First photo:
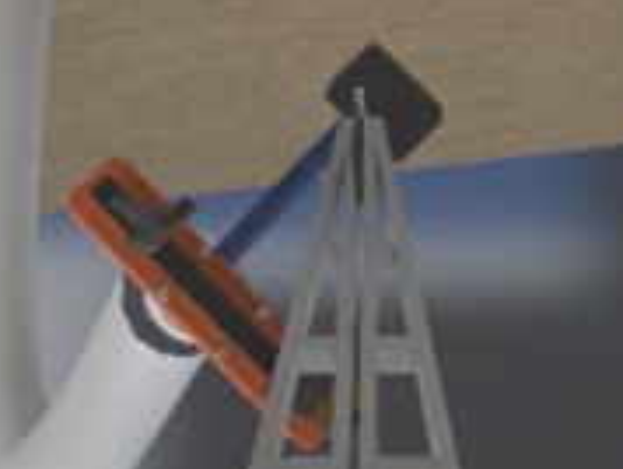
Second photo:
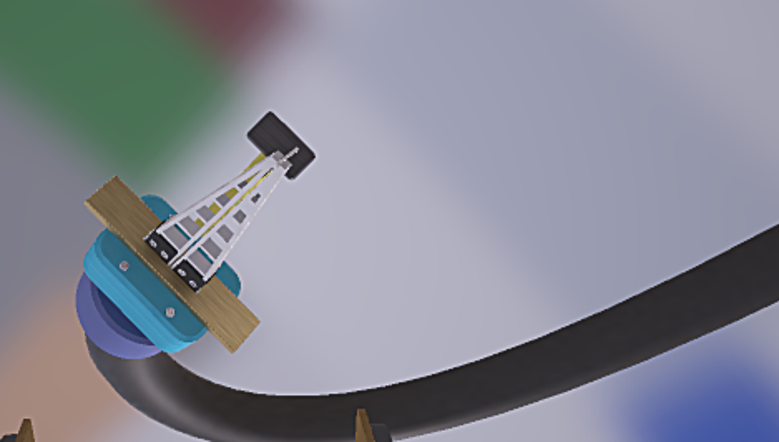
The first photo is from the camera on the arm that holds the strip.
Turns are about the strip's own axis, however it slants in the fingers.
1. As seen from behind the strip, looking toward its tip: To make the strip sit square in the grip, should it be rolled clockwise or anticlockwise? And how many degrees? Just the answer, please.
7 deg clockwise
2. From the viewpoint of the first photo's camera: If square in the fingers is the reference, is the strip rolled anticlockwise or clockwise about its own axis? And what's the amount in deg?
7 deg anticlockwise
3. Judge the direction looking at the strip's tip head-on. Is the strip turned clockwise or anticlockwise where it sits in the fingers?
clockwise
